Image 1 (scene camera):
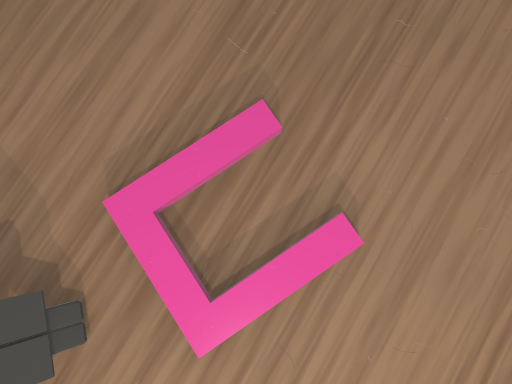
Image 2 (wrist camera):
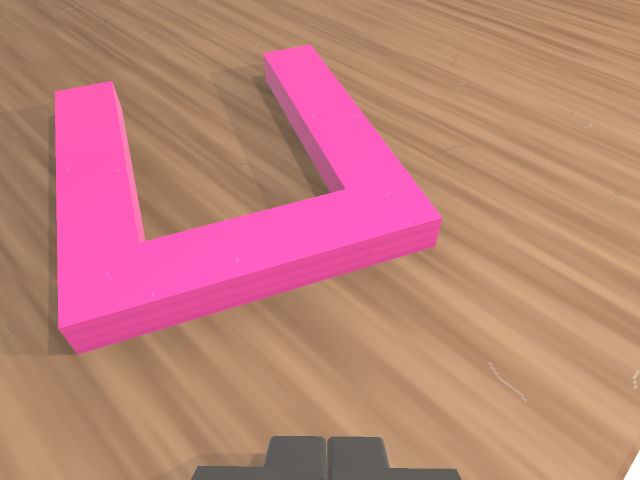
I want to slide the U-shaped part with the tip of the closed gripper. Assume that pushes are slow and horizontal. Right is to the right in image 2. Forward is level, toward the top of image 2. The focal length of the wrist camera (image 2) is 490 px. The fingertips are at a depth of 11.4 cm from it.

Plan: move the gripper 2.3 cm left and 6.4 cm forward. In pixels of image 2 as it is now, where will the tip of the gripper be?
(251, 249)

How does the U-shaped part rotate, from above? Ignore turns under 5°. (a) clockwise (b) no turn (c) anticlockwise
b
